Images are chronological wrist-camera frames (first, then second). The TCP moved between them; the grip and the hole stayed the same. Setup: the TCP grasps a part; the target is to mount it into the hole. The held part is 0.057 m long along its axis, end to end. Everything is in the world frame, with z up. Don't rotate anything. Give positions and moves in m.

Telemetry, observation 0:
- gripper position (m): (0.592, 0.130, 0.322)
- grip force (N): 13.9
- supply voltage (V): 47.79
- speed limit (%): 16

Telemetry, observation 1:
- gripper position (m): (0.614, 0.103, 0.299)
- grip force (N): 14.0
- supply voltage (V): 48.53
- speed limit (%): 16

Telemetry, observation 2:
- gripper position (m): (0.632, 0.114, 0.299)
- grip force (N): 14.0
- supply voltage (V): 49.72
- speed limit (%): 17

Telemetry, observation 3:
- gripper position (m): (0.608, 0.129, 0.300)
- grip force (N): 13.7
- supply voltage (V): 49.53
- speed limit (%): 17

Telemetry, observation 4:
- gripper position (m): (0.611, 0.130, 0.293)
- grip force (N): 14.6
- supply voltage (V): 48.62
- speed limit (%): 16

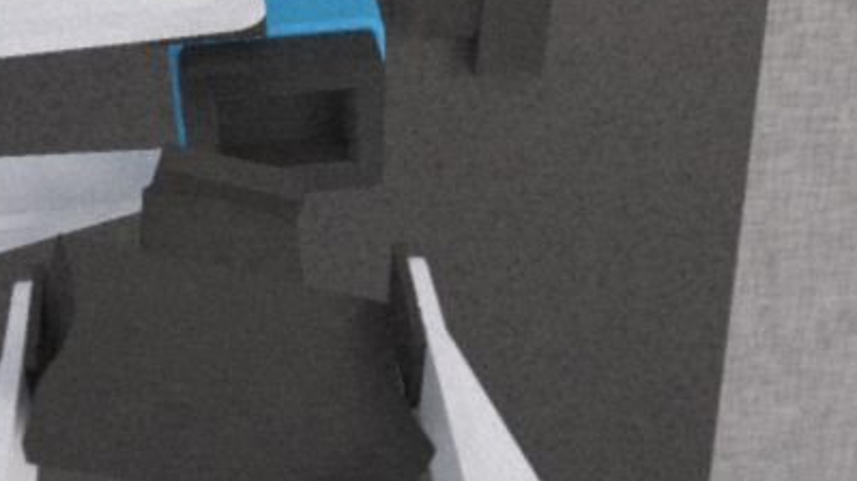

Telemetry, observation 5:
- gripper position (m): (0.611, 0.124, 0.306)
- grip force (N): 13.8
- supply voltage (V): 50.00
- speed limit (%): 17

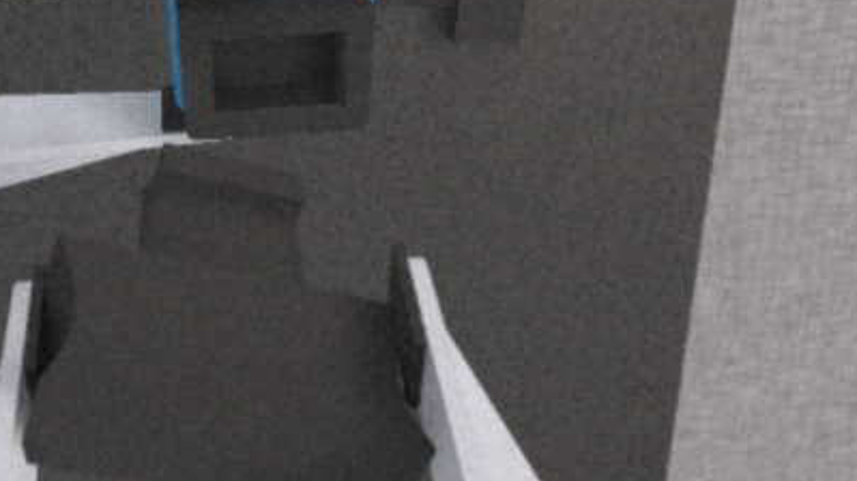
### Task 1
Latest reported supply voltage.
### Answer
50.00 V
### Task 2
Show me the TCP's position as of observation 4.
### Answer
(0.611, 0.130, 0.293)
